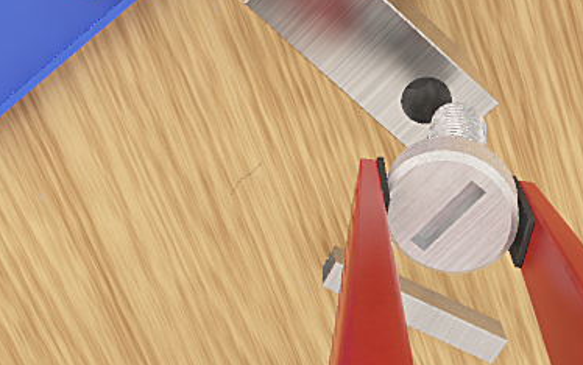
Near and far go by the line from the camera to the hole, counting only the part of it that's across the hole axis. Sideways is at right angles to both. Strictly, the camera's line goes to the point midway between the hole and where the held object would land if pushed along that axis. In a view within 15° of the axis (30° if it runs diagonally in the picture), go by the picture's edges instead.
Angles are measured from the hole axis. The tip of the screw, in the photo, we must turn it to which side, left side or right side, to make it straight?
left
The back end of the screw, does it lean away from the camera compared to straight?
No
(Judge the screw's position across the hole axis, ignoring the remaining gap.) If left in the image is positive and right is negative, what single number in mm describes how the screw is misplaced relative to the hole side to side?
-4.3 mm
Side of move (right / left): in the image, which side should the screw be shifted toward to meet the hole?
Left
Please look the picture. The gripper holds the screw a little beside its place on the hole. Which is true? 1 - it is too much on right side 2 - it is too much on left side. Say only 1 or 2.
1
